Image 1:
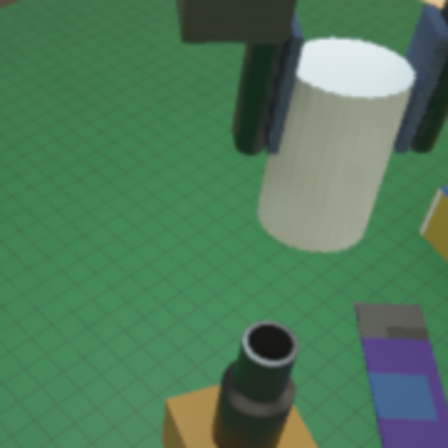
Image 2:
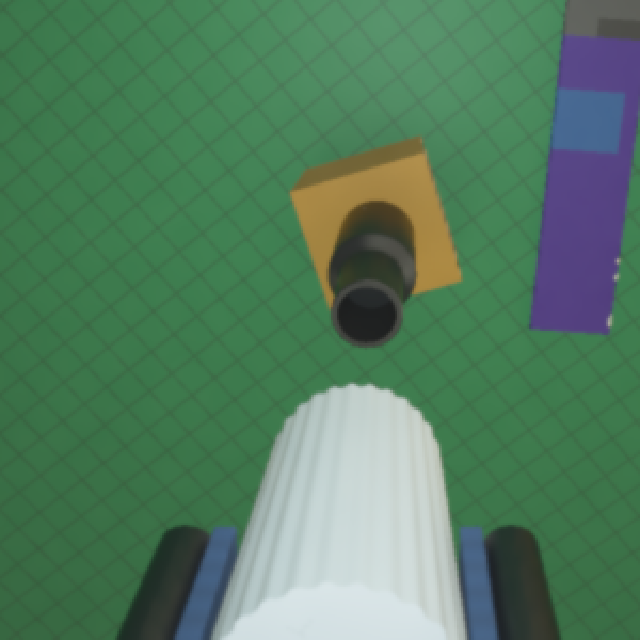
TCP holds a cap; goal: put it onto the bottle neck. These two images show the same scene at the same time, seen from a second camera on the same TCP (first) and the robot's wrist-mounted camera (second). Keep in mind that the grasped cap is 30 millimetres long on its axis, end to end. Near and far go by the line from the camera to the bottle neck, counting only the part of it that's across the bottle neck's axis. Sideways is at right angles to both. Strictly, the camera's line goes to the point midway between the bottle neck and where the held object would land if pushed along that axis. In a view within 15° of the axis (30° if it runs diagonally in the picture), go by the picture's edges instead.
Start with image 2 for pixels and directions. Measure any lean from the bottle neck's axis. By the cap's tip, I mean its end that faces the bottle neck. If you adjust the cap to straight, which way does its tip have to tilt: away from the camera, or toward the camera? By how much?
Toward the camera, 7 degrees
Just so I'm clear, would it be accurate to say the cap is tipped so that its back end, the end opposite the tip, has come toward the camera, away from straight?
Yes
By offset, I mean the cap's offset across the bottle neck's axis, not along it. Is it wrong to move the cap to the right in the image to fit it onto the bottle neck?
Yes
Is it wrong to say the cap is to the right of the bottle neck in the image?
No
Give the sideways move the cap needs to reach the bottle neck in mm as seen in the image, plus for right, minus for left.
-1 mm
